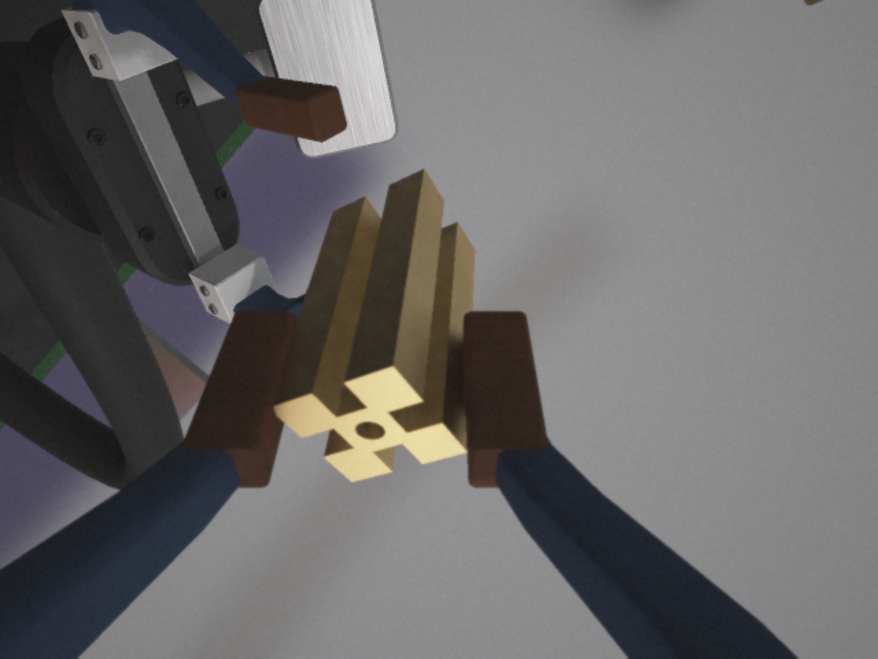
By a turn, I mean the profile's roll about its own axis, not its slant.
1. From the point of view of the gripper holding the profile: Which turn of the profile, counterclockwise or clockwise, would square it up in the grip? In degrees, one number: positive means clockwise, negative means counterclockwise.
29

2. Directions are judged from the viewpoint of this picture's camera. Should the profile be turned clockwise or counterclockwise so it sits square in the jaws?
clockwise

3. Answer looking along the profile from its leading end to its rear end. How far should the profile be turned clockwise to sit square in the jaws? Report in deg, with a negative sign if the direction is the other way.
-29
